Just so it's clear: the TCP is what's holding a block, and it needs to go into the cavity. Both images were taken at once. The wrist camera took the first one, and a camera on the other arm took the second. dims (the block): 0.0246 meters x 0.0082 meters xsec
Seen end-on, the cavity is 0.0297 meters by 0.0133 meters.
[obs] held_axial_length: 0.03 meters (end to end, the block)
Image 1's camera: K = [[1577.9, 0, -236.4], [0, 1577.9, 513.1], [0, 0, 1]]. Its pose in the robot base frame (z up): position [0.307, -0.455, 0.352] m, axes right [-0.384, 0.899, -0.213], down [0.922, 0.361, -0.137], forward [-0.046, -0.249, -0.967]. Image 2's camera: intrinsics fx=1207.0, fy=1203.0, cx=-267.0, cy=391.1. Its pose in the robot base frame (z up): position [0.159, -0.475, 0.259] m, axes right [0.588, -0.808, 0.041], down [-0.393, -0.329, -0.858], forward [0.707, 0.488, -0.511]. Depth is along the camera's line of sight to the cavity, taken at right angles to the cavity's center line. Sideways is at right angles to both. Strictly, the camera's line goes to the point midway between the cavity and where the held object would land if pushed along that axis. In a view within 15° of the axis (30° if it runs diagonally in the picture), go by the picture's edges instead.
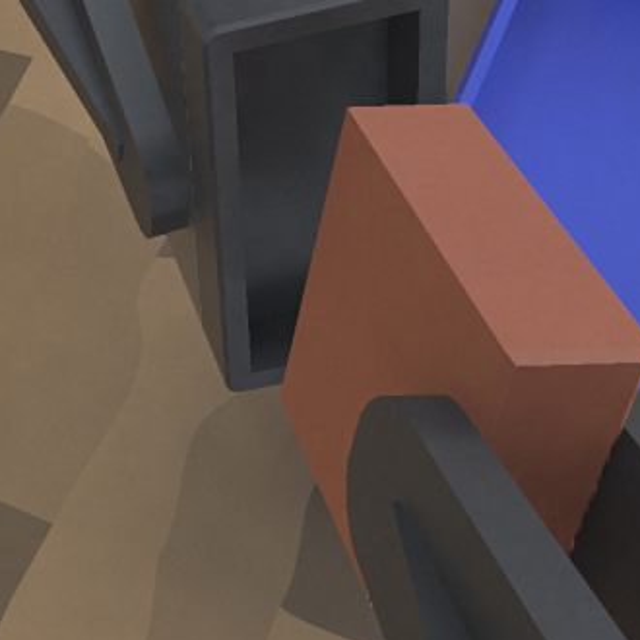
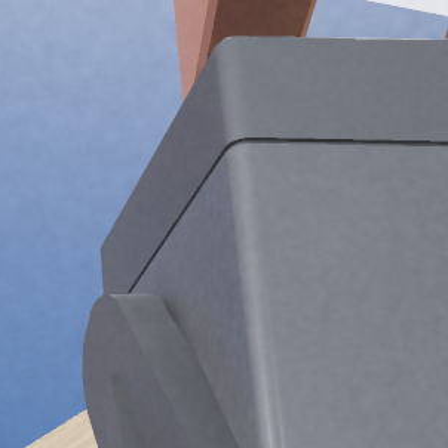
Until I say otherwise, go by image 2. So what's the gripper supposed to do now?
Turn the block 12.5° counterclockwise, as seen from its back end. Then push it straight in.
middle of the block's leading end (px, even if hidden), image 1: [364, 256]
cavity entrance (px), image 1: [328, 206]
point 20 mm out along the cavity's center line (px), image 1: [411, 353]
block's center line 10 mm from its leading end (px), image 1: [408, 333]
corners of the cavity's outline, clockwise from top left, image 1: [232, 52], [420, 9], [412, 340], [251, 373]
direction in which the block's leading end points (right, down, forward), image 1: [-0.02, -0.65, 0.76]
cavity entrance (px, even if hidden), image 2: [256, 160]
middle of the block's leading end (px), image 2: [251, 54]
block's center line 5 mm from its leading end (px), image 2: [245, 4]
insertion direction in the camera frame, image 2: [-0.04, 0.94, -0.33]
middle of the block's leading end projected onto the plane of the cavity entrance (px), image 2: [263, 152]
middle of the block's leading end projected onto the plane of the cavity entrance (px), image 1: [327, 192]
